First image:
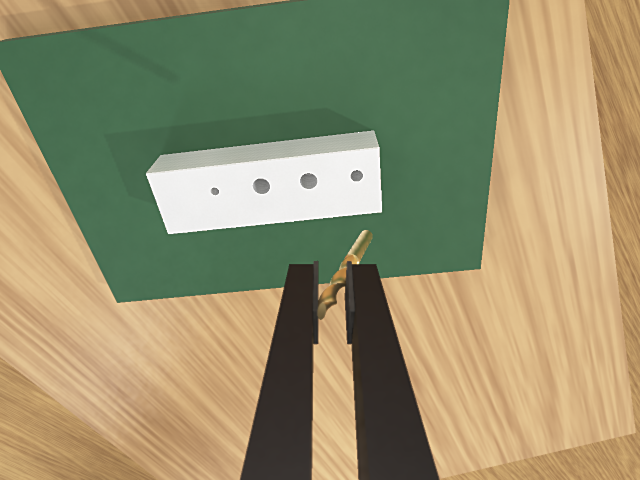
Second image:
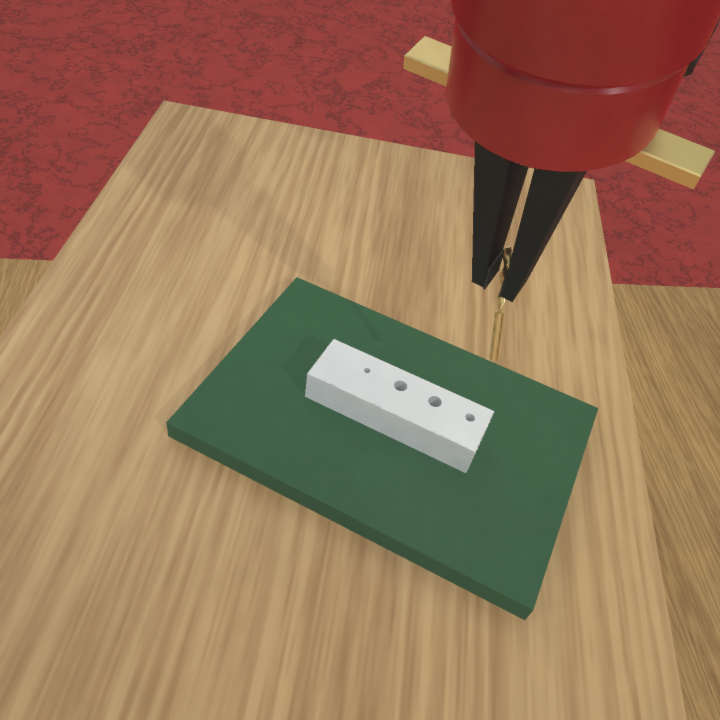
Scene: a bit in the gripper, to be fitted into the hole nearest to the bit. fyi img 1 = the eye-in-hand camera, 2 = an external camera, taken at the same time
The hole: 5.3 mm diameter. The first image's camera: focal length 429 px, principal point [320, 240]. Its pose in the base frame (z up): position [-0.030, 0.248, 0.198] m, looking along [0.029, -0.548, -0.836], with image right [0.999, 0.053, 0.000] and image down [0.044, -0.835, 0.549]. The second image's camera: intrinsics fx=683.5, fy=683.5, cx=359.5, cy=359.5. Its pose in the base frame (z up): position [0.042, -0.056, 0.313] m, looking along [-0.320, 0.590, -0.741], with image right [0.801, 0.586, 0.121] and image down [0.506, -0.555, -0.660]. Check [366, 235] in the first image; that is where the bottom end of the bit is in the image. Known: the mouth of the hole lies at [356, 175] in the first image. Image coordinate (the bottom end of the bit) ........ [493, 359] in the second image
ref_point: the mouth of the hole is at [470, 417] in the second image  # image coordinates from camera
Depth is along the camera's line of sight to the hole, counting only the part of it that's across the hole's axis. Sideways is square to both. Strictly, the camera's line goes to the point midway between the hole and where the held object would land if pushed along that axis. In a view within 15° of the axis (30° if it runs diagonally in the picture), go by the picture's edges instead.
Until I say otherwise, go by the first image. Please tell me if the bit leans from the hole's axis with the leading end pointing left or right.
Right
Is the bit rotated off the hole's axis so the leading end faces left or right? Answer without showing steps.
Right
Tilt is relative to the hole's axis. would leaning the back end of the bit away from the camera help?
yes
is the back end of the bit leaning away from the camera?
no
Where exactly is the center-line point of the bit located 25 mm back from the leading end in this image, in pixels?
[351, 261]
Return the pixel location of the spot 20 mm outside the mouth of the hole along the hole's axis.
[360, 198]
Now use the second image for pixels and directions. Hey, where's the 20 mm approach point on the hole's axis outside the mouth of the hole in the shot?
[479, 393]
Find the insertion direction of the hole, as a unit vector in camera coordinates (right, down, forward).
[-0.12, 0.66, 0.74]
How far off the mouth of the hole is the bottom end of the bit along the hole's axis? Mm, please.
46 mm
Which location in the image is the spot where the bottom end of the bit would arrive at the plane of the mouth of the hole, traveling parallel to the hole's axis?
[470, 417]
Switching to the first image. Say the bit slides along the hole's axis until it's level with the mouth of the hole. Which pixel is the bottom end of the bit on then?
[356, 176]
